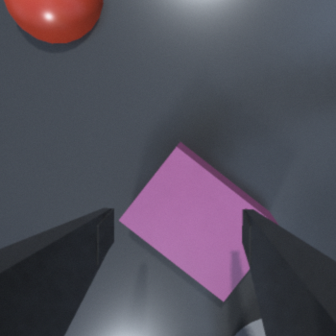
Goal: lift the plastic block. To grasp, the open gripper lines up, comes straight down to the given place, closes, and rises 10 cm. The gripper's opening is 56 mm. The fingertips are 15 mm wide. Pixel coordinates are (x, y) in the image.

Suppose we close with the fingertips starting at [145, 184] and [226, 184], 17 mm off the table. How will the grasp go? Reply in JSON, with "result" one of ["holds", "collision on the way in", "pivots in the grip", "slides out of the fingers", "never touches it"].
{"result": "collision on the way in"}
